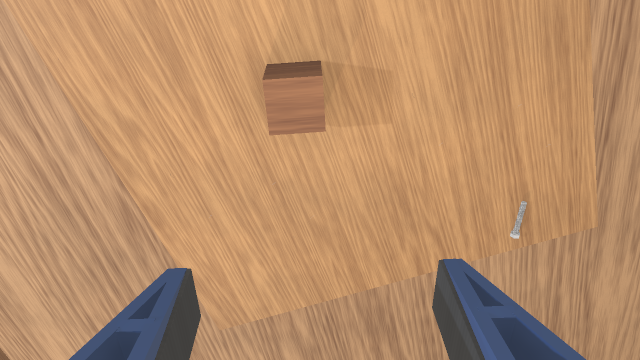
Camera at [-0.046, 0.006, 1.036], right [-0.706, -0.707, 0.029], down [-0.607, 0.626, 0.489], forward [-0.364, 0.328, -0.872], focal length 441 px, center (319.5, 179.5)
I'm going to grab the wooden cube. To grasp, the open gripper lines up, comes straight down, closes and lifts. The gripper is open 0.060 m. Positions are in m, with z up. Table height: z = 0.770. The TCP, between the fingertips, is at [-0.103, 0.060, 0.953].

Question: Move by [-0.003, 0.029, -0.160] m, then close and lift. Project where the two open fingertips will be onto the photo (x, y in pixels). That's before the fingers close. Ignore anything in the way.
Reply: [229, 129] and [330, 126]

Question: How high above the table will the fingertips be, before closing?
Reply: 0.023 m

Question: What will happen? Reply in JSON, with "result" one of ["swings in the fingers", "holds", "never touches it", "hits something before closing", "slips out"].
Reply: {"result": "holds"}
